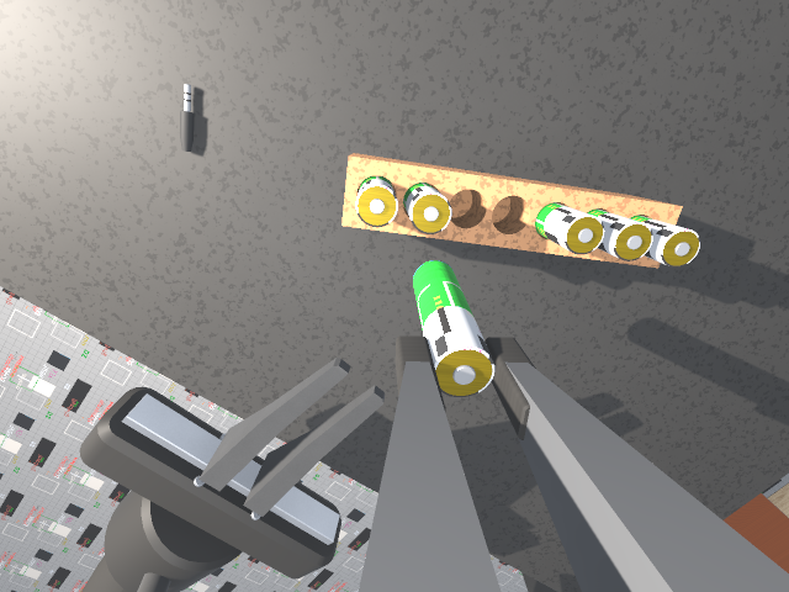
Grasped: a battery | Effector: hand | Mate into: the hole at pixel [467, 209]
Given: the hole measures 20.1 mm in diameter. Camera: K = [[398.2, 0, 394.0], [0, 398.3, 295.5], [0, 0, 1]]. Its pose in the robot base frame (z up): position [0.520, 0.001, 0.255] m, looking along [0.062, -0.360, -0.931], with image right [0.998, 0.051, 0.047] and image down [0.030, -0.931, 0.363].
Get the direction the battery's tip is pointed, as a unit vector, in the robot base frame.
[0.00, 0.10, -1.00]
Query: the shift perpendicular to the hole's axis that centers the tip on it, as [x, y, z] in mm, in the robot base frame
[21.4, 24.2, 0.0]
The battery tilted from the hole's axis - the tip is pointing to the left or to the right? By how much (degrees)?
0 degrees
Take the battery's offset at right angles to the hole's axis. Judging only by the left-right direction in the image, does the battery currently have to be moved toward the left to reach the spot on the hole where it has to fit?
No
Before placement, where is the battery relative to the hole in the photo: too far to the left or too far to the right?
It's too far to the left.
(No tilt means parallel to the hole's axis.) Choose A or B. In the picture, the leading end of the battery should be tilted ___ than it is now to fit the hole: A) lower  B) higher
A
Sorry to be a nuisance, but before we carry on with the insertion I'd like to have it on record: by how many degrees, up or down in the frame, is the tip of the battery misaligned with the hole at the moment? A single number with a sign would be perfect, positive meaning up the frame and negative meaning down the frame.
+6°
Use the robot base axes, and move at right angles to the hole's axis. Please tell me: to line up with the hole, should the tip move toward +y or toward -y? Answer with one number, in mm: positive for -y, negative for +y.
-24.2
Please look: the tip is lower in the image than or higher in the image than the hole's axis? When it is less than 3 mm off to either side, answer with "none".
Lower
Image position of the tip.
(433, 279)
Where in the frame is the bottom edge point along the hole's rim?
(466, 228)
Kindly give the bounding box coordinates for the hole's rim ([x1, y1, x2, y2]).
[448, 189, 486, 228]
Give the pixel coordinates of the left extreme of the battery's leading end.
(412, 279)
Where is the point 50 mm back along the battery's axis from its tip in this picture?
(454, 344)
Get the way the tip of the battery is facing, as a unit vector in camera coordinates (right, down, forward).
[-0.04, -0.45, 0.89]
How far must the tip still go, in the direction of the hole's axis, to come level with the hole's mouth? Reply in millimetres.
43.6 mm
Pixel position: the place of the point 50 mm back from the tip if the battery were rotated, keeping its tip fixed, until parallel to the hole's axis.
(455, 330)
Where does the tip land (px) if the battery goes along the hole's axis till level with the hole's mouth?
(422, 253)
